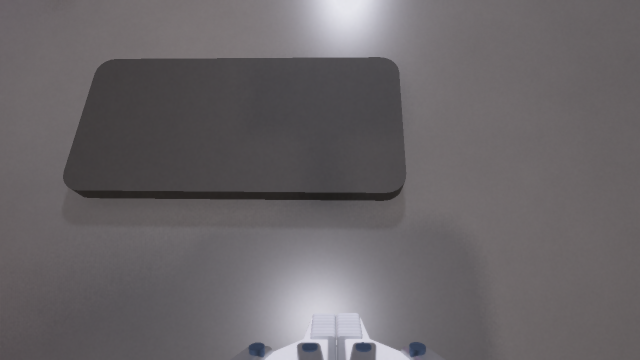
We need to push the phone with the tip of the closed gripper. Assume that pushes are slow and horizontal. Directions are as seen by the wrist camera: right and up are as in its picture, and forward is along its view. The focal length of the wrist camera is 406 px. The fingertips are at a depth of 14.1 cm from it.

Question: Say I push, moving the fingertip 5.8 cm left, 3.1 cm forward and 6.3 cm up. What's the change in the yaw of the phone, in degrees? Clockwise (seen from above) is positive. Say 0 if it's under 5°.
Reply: 15

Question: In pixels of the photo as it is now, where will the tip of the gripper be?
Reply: (197, 159)

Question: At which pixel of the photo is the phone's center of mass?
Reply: (240, 124)

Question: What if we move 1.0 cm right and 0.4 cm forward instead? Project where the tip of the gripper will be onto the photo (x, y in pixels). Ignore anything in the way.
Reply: (363, 333)

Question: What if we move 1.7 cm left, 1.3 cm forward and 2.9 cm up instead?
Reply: (289, 248)
